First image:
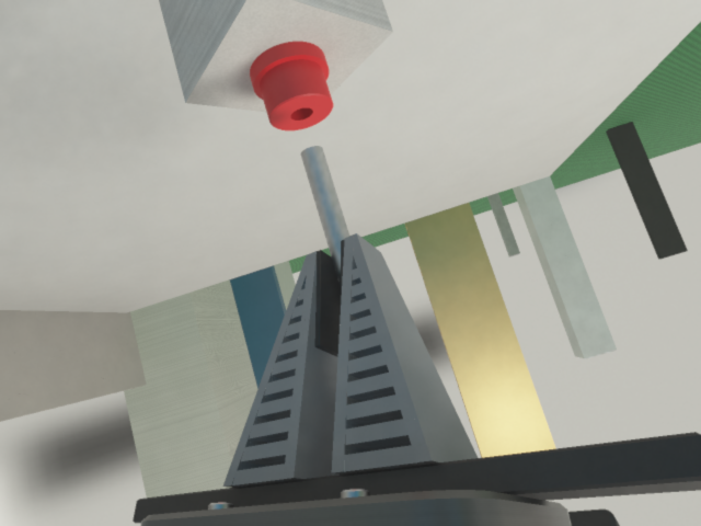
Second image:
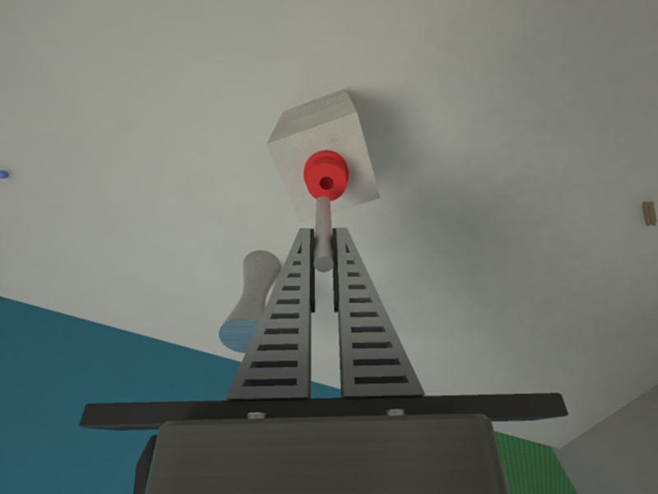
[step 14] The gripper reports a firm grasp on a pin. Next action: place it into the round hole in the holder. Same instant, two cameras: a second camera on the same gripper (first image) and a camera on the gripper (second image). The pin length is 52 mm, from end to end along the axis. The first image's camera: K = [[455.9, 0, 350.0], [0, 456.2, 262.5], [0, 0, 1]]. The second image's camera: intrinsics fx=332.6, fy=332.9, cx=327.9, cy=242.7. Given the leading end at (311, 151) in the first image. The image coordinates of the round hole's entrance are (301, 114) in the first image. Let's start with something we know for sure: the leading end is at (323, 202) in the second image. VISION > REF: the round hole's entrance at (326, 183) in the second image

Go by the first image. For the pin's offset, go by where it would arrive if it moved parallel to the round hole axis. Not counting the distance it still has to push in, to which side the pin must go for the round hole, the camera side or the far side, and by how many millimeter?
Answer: To the far side, 4.6 mm.
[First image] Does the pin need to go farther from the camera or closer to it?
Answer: Farther from the camera, by 4.6 mm.
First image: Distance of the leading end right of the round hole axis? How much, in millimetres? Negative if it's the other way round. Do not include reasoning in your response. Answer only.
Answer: -0.4
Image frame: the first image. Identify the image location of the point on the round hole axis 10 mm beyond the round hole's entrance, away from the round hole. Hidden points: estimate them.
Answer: (310, 142)
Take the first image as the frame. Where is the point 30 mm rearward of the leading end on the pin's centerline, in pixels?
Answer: (339, 244)
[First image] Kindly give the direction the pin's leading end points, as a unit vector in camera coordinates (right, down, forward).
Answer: [-0.29, -0.94, 0.16]
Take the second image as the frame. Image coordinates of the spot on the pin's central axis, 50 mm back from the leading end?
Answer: (323, 261)
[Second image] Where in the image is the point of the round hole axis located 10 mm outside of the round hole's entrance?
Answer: (326, 190)
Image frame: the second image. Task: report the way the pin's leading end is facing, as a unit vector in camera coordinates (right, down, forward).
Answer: [-0.02, -0.52, 0.85]
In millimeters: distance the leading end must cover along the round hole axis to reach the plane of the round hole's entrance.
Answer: 14.9 mm
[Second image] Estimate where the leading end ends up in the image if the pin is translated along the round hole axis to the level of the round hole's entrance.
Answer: (323, 190)
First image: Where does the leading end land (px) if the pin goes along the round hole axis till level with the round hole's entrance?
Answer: (298, 107)
